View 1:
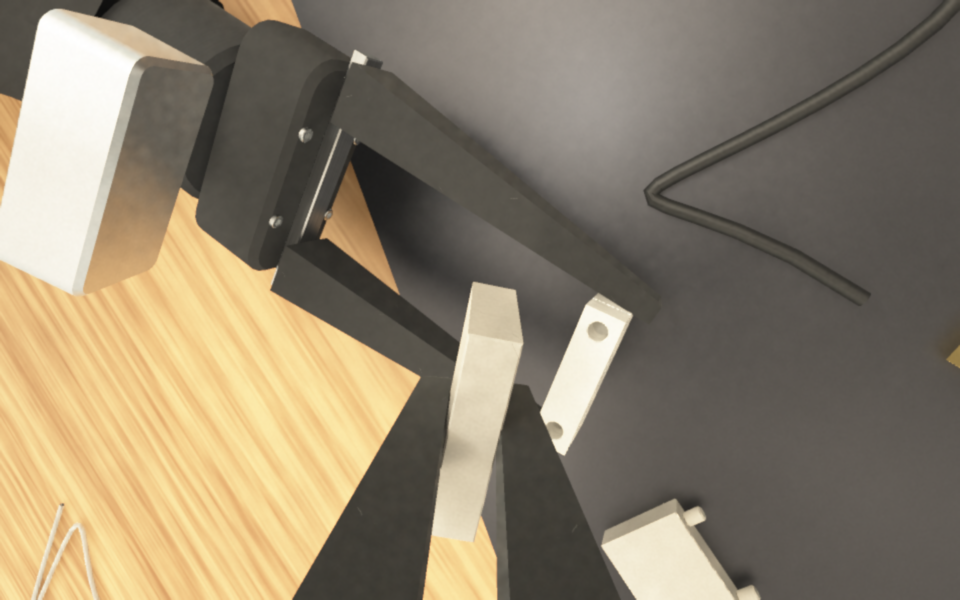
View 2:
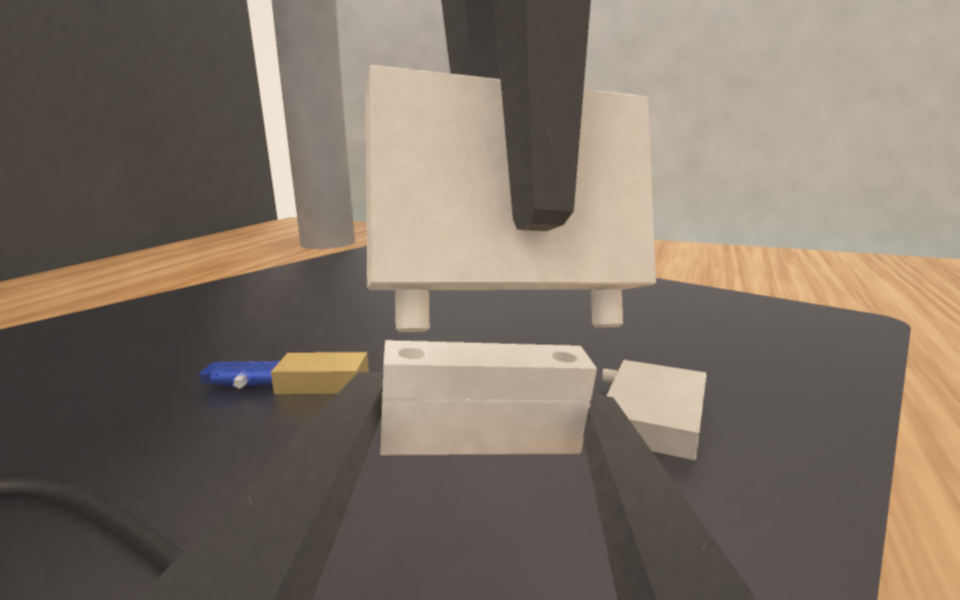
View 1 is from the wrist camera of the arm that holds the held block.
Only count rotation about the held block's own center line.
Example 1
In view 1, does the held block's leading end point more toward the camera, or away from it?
away
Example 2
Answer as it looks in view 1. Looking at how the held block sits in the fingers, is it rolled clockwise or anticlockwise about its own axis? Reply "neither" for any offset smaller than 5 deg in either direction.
clockwise
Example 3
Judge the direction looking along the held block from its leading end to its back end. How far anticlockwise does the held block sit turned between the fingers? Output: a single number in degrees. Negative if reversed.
+6.2
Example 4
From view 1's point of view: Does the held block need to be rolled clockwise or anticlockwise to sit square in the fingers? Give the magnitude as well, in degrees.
anticlockwise, 6.2 deg
